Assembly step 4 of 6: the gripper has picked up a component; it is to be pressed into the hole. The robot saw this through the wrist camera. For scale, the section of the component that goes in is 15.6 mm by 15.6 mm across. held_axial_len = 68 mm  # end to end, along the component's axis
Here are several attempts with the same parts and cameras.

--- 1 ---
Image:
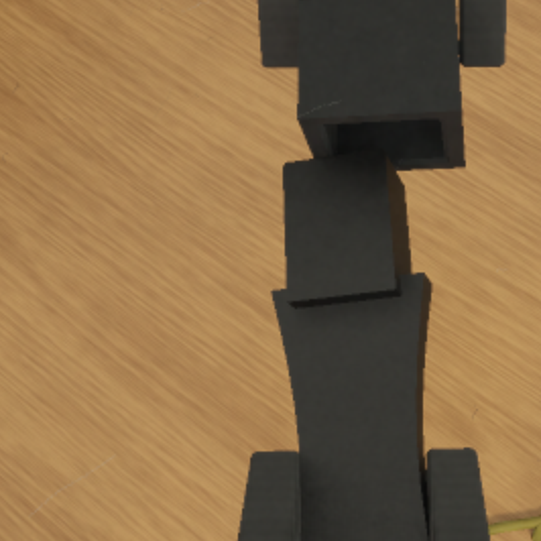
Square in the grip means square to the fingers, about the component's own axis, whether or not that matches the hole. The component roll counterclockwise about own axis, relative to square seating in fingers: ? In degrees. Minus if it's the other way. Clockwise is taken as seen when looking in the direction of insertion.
11.5

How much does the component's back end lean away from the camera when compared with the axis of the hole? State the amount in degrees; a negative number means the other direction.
-0.4
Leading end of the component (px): [345, 172]
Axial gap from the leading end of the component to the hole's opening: 0.6 mm

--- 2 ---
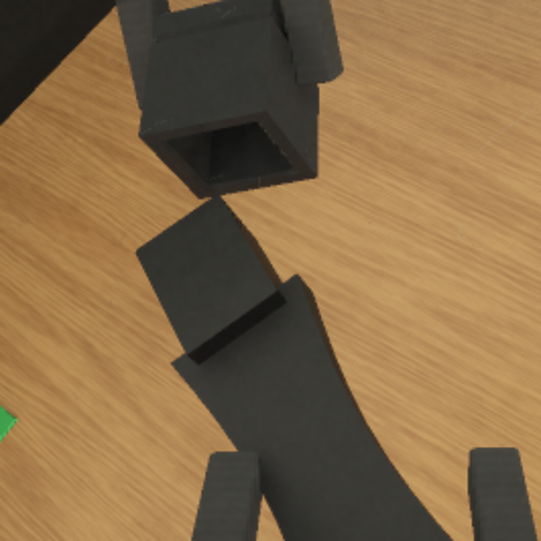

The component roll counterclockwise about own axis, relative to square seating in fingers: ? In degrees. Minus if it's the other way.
17.7

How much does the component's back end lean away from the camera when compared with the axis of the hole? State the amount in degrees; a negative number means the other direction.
-14.2
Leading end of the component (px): [196, 242]
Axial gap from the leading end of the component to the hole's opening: 14.6 mm

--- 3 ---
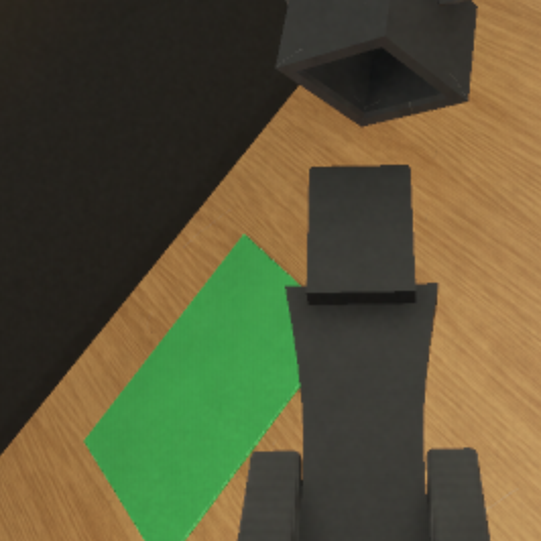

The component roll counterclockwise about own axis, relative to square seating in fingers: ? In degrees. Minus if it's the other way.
0.0

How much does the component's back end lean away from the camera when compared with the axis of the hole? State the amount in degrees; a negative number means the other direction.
-6.5
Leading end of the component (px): [360, 189]
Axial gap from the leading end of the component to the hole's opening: 16.2 mm

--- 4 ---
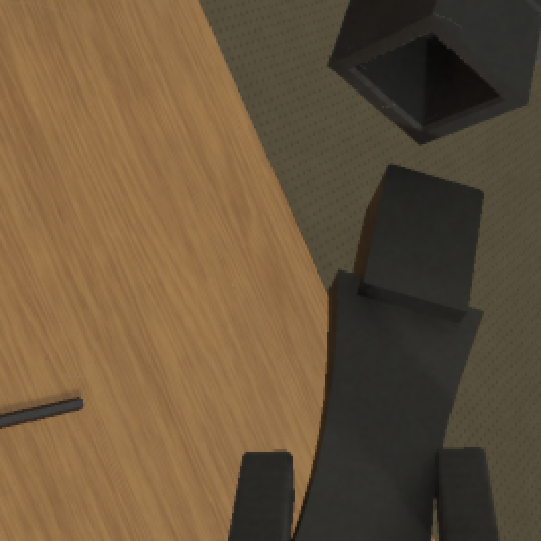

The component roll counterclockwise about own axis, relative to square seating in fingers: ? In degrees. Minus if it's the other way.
-14.5

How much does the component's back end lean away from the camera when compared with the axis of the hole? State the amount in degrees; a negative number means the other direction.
2.6
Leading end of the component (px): [423, 199]
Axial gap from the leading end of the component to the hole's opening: 10.5 mm
